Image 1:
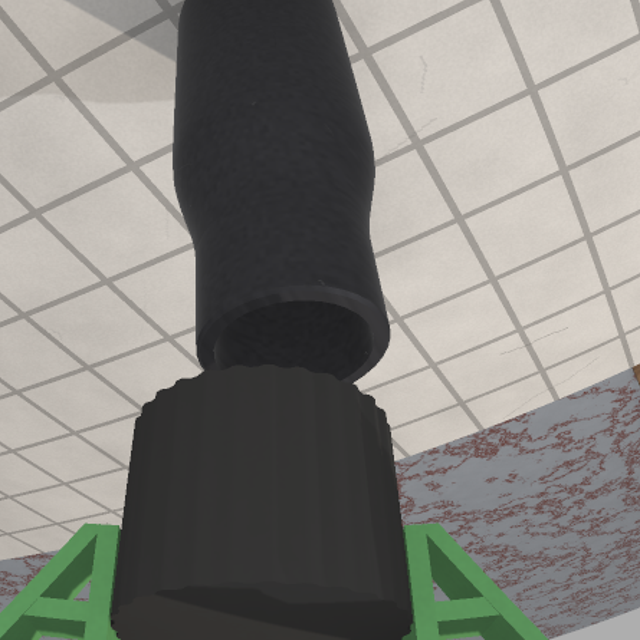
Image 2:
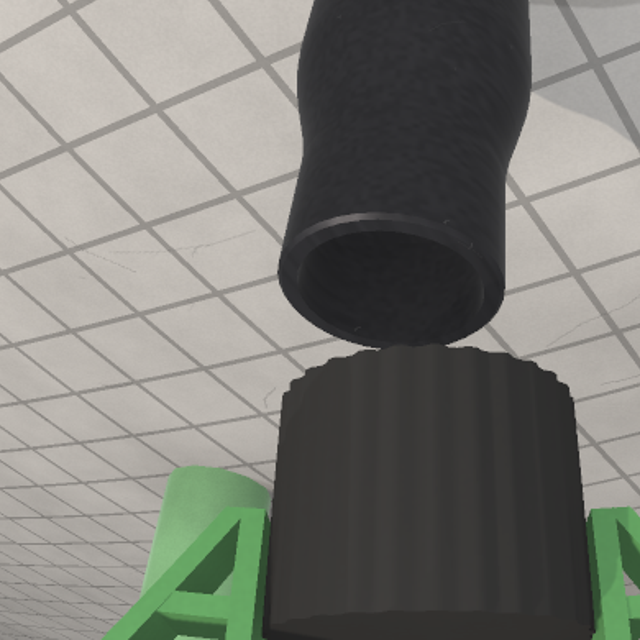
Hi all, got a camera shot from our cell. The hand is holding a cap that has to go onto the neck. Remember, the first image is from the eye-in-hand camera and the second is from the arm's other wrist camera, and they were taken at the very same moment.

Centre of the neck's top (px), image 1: (294, 350)
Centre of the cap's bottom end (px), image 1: (262, 441)
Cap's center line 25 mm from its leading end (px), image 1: (261, 632)
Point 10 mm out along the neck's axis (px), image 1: (301, 413)
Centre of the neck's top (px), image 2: (390, 291)
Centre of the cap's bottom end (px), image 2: (427, 414)
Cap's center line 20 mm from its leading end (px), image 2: (428, 592)
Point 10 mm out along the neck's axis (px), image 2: (381, 363)
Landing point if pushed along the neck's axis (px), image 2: (435, 303)
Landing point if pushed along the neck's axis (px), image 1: (255, 344)
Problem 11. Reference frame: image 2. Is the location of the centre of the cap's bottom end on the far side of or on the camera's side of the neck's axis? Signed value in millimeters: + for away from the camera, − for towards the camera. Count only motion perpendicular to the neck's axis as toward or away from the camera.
2
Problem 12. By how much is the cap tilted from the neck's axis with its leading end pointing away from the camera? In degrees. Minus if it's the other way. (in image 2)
-3
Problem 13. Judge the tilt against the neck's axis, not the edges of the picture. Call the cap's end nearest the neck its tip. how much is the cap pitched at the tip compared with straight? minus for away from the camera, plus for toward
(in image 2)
+3°
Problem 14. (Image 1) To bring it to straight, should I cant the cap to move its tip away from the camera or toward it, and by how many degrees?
Tip toward the camera, 4°
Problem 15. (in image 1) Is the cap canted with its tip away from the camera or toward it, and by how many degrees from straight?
Tip away from the camera, 4°
